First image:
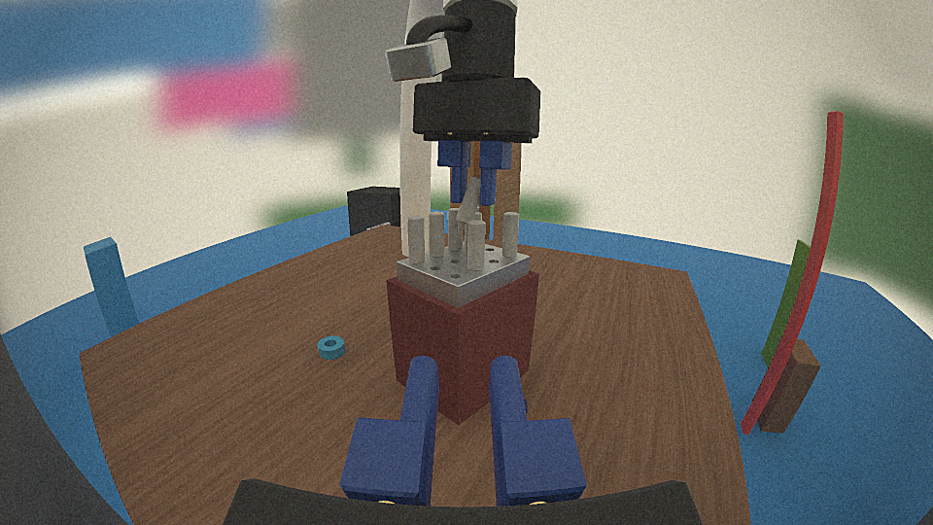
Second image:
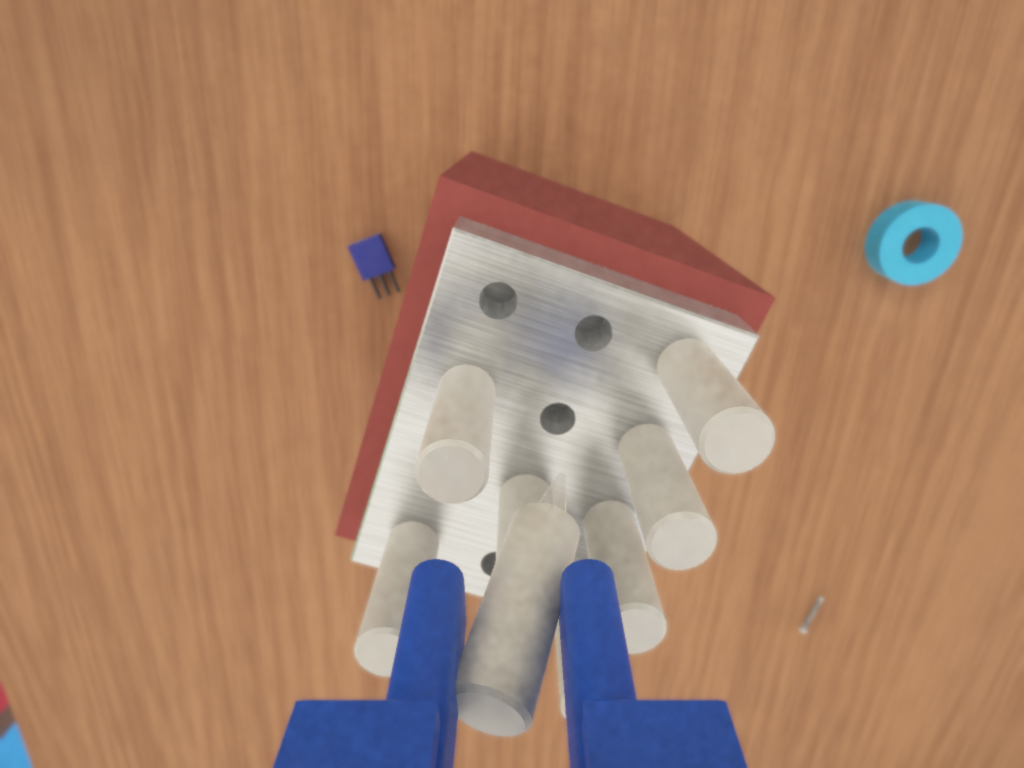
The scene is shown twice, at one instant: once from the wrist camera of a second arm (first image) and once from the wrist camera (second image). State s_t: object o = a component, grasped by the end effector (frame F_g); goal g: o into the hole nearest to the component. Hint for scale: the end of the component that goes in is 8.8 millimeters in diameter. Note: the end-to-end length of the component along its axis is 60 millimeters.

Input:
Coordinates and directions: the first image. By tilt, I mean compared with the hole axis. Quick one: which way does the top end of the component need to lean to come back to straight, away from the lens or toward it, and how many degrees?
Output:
Toward the lens, 6°
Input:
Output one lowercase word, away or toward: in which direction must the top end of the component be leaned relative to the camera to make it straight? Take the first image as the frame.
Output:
toward
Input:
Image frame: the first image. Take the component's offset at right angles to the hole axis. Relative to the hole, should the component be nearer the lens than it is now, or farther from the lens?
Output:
Nearer
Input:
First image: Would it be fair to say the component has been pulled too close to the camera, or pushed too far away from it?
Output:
pushed
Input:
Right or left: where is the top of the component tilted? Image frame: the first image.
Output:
right
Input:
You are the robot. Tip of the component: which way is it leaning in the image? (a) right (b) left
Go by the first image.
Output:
b
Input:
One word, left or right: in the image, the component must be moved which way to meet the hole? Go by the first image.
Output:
left
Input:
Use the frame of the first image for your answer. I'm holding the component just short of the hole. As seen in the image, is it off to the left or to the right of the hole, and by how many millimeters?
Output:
To the right, 1.9 mm
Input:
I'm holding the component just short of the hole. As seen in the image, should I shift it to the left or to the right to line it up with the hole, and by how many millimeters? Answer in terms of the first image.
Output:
To the left, 1.9 mm
